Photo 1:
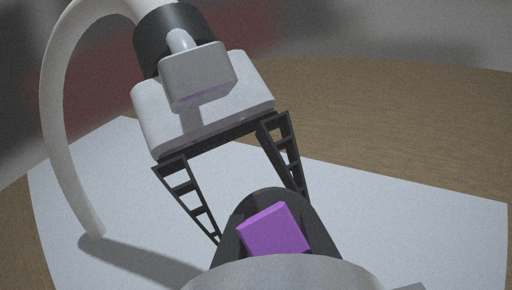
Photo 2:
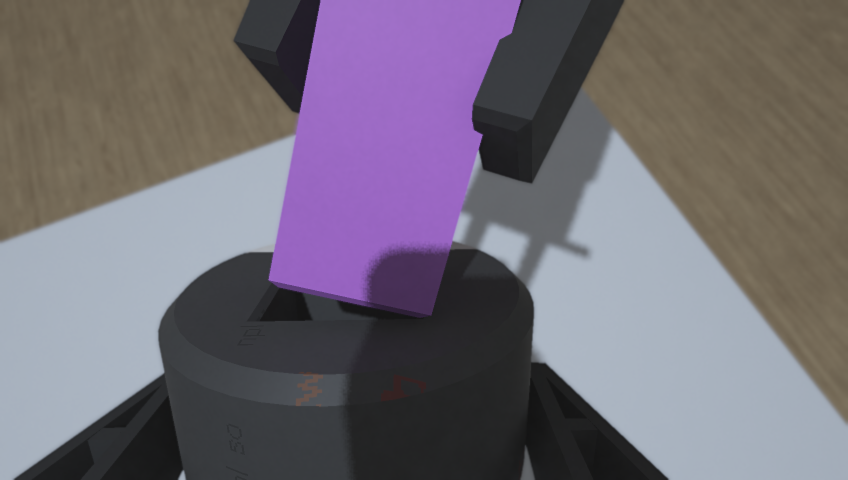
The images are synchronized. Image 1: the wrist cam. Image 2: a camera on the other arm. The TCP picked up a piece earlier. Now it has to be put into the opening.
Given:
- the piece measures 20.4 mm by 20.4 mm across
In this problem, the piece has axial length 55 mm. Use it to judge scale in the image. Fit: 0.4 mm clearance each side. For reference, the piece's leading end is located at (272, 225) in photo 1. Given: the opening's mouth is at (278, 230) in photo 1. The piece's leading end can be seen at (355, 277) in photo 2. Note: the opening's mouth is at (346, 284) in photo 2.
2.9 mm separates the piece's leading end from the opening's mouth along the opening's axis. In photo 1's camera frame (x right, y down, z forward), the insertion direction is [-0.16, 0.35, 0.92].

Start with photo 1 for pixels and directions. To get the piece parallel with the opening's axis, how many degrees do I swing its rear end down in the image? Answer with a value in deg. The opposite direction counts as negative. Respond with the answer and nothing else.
-9.2
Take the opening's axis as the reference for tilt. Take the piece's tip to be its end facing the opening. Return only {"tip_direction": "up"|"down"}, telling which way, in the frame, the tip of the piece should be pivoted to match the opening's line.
{"tip_direction": "down"}
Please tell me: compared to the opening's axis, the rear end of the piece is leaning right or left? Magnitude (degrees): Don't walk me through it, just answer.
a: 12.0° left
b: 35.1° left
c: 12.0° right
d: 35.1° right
a
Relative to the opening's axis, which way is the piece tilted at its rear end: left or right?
Left
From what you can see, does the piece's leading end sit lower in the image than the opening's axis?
No
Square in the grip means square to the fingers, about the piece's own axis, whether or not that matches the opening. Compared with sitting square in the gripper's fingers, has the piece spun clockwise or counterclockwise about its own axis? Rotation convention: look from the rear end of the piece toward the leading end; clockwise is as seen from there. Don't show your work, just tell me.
Counterclockwise
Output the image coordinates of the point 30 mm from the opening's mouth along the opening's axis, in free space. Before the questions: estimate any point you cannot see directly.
(293, 227)
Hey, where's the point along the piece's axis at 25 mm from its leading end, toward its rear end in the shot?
(272, 230)
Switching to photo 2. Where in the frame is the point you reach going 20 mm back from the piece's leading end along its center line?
(388, 139)
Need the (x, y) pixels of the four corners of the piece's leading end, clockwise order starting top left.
(304, 244), (415, 269), (419, 317), (278, 287)
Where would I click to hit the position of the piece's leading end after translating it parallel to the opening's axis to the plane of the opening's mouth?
(356, 295)
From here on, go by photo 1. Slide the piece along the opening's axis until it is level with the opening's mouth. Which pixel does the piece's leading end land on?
(271, 226)
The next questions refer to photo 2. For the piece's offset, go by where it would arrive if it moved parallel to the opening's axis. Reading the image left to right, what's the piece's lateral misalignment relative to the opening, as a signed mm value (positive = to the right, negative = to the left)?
+1.5 mm
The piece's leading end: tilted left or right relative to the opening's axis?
Left
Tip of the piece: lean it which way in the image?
Right
